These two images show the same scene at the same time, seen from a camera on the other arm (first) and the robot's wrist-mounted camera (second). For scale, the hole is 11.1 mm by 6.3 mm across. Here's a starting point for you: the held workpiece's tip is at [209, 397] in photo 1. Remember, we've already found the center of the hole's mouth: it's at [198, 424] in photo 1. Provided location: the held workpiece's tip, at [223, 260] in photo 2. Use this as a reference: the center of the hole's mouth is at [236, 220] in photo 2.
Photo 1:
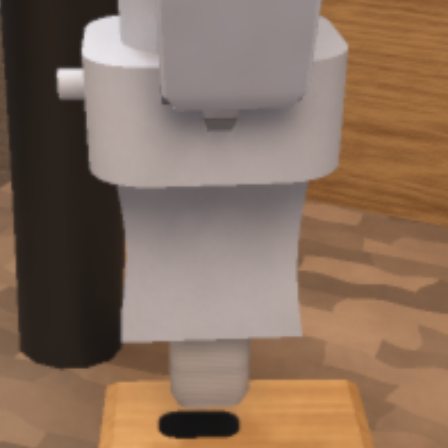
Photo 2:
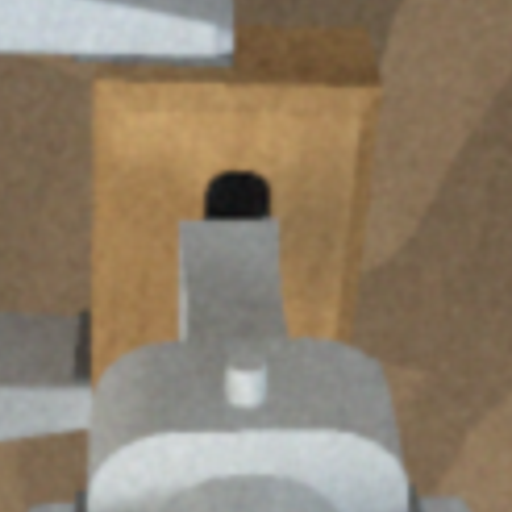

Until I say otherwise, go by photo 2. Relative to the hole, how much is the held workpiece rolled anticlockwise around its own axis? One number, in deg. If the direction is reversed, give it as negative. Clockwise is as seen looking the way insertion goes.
3
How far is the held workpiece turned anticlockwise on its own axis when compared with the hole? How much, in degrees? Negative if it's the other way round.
3
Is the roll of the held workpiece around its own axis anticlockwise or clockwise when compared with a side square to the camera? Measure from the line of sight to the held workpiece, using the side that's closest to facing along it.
clockwise
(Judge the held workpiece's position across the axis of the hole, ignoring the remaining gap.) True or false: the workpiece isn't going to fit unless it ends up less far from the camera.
True
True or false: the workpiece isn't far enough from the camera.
False
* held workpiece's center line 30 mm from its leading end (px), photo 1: [210, 184]
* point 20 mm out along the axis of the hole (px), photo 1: [198, 295]
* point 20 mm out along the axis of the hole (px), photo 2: [245, 330]
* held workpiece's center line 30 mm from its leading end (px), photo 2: [236, 443]
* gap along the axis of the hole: 5 mm
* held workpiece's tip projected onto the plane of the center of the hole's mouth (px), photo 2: [221, 232]
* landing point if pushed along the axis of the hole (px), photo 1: [209, 430]
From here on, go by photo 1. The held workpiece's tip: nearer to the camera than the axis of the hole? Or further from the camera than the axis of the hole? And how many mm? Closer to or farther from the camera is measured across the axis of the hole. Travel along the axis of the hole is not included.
nearer, 1 mm
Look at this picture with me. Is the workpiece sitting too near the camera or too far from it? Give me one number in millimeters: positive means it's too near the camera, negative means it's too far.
+1 mm
